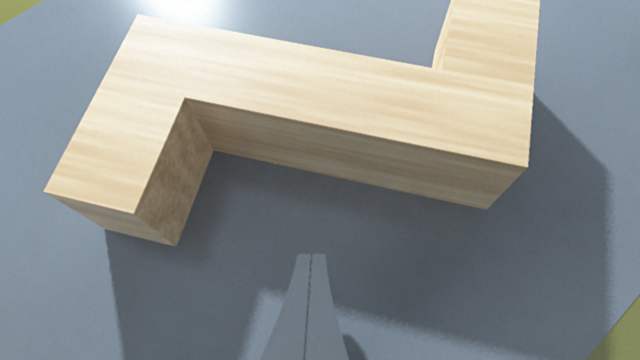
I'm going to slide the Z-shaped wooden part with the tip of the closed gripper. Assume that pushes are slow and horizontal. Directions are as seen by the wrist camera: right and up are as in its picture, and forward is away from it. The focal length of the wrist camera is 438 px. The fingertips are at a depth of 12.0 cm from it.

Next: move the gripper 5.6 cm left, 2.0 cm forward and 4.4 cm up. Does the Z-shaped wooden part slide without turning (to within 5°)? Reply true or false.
false
